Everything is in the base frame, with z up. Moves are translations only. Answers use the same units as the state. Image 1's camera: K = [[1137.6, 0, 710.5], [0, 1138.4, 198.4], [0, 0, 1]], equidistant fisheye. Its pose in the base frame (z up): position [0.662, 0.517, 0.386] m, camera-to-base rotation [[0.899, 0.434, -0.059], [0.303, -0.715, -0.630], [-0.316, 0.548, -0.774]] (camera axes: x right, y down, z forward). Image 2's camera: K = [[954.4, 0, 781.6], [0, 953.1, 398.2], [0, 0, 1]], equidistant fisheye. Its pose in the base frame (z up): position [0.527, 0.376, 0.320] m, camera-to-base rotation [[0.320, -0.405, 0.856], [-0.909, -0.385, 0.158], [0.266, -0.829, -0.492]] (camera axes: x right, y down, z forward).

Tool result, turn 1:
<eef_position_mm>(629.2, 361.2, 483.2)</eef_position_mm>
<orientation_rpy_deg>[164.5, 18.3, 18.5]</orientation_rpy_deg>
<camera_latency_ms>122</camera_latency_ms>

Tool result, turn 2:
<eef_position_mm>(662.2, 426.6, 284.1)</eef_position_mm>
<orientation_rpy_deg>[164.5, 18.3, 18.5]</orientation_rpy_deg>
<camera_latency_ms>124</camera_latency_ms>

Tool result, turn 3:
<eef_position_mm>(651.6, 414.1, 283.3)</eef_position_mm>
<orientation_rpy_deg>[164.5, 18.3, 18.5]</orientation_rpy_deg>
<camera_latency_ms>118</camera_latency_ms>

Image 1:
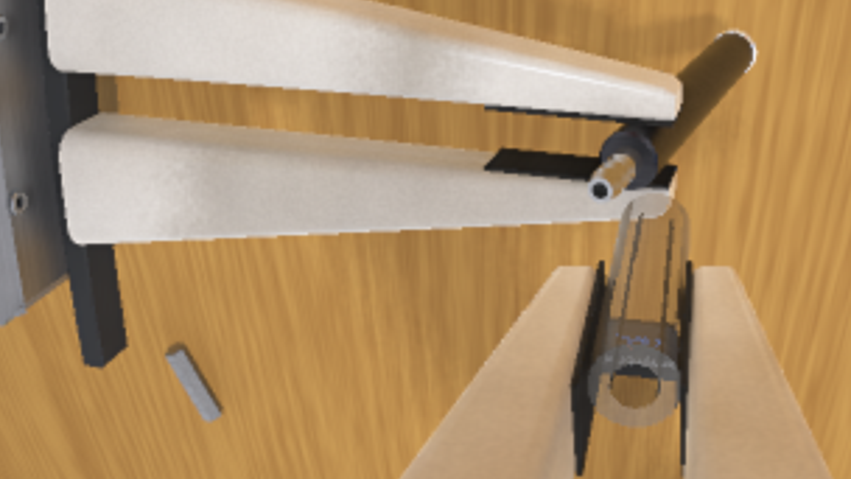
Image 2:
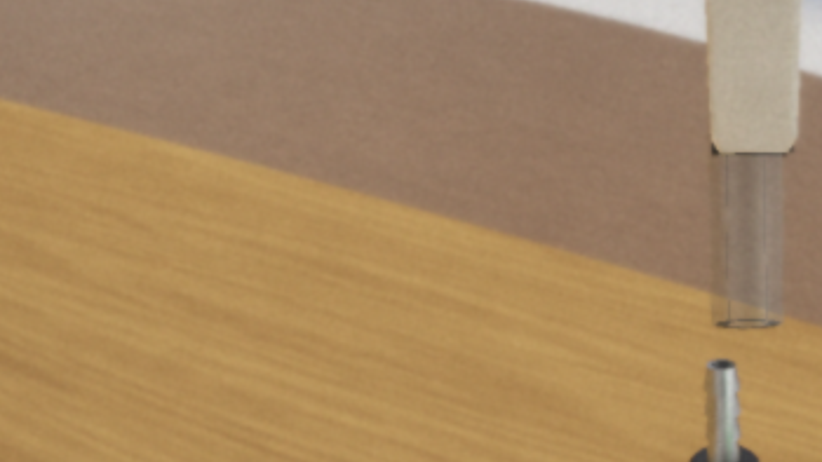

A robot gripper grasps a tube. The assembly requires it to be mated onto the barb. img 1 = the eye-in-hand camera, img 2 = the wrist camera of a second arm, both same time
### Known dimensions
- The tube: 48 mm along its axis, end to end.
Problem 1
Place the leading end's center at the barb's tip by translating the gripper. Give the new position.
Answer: (641.6, 413.6, 281.0)

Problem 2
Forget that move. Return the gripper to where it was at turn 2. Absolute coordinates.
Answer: (662.2, 426.6, 284.1)
